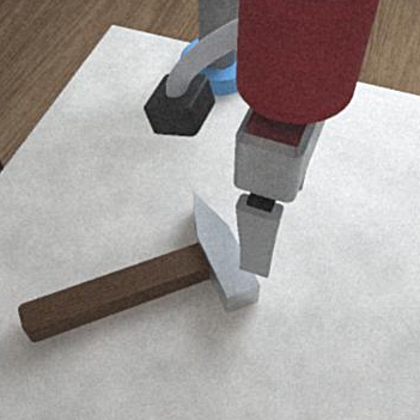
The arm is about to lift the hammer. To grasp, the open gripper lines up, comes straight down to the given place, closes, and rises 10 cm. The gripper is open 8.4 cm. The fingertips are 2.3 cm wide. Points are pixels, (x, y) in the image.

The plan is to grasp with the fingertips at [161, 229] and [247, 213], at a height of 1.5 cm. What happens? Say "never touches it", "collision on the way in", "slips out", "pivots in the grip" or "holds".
pivots in the grip
